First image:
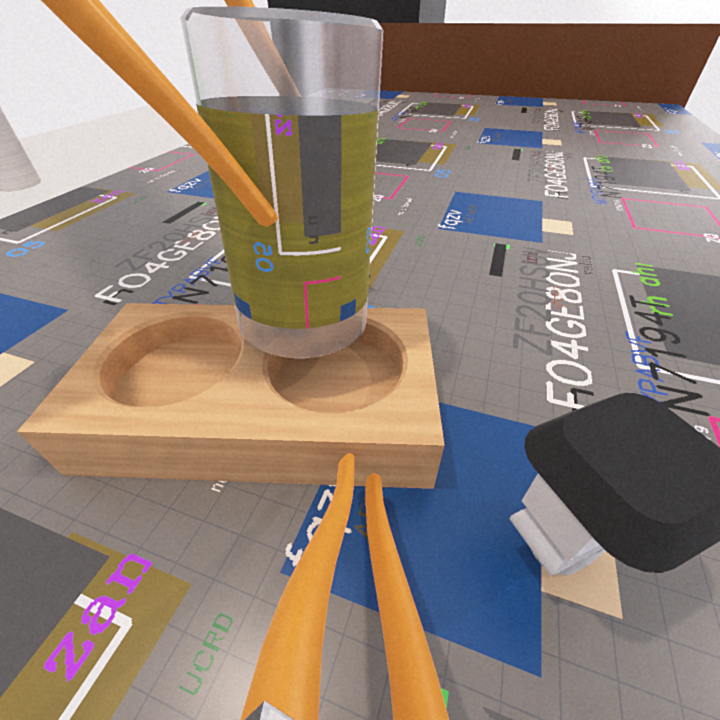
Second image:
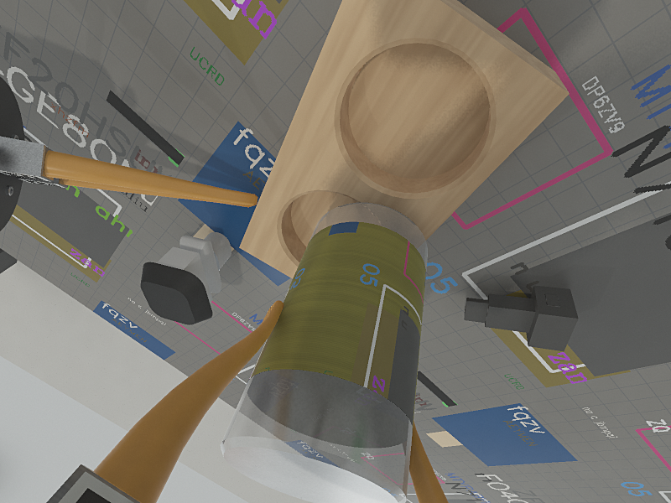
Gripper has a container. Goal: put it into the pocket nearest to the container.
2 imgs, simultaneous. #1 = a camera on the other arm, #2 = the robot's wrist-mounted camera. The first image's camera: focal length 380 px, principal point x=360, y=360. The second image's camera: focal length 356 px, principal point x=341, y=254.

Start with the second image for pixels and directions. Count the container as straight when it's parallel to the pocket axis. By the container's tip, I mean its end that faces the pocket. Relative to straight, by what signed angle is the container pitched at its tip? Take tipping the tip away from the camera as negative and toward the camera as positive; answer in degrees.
+3°
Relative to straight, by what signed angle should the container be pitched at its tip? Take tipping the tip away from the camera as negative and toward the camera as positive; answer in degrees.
-3°
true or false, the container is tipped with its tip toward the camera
true
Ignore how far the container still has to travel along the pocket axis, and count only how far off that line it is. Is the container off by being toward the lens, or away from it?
Toward the lens, 13.3 mm.
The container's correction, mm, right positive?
-20.0 mm
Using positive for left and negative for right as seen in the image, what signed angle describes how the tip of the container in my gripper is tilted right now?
4°
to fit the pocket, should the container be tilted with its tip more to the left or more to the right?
right
